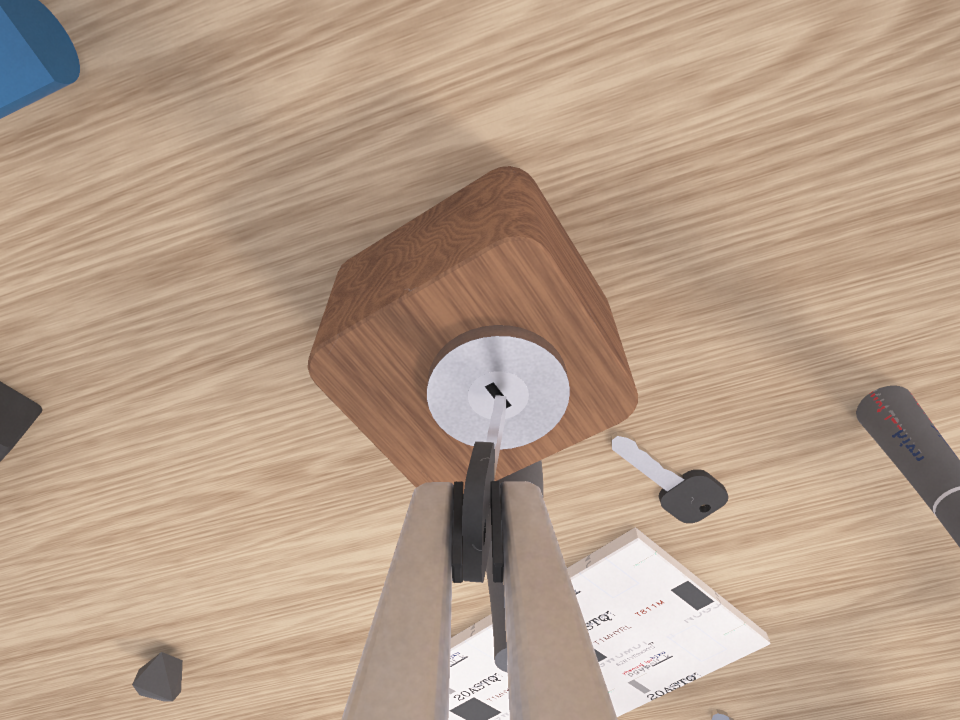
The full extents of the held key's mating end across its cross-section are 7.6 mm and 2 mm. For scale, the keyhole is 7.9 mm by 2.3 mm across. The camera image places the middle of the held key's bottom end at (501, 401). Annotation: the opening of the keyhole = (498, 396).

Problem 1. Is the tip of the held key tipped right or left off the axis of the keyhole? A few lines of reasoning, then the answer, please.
Tip at (501, 401)
50 mm back along its center line: (472, 545)
If it were straight, that would be at (512, 594)
The difference has a component of 36.8 px left
At about 6.39 px/mm, that's 36.8 / 6.39 = 5.8 mm
Its back end leans asin(5.8 / 50) = 7° that way, so its tip points right
Answer: Right
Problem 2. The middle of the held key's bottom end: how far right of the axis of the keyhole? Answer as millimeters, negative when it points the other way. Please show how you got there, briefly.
Tip at (501, 401), keyhole at (498, 396)
Gap along the axis ≈ 2.5 mm
Pushed straight in, it lands at (501, 394)
Its miss has a component of 2.9 px right
Scale that way ≈ 4.51 px/mm
Offset = 2.9 / 4.51 = 0.6 mm
Answer: 0.6
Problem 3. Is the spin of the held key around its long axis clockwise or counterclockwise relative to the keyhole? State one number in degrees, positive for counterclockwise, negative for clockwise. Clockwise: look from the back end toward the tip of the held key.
-32
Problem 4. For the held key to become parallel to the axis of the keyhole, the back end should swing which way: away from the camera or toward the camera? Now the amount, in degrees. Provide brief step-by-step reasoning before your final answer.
If it were straight, the held key would be seen about 38° from end-on
It's seen about 27° from end-on
Its back end leans 38 - 27 = 11° toward the camera, so its tip points away from the camera
Answer: Away, 11°
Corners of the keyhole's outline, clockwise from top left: (484, 386), (493, 381), (512, 405), (503, 410)
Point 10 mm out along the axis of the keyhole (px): (499, 425)
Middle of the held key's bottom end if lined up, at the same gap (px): (498, 403)
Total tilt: 14°
